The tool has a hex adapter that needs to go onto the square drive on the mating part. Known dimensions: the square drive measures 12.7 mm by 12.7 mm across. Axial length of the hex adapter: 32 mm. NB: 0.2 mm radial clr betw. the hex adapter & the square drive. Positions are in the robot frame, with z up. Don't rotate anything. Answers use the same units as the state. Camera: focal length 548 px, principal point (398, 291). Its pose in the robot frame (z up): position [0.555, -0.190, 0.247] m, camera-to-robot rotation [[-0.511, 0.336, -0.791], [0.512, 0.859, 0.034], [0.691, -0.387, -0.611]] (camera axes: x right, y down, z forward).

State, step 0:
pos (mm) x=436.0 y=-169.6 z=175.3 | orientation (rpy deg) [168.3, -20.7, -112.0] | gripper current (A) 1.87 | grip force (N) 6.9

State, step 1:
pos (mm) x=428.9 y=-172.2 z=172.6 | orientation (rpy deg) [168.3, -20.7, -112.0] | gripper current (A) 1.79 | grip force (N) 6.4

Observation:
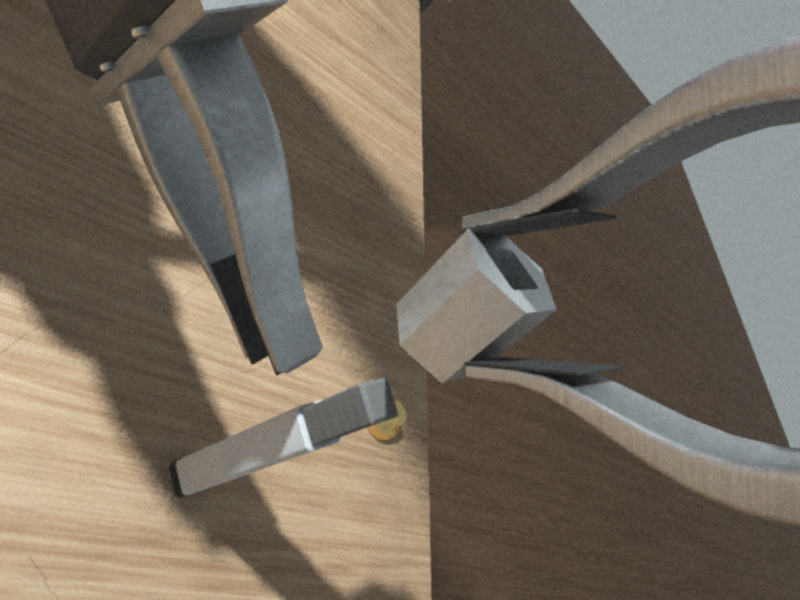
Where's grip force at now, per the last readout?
6.4 N

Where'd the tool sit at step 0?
x=436.0 y=-169.6 z=175.3

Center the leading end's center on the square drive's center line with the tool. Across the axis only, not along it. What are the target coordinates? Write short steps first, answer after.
Now at x=428.9 y=-172.2 z=172.6
Move by x=5.6 y=8.7 z=0.0
x: 428.9 + 5.6 = 434.5
y: -172.2 + 8.7 = -163.5
z: 172.6 + 0.0 = 172.6
Answer: x=434.5 y=-163.5 z=172.6
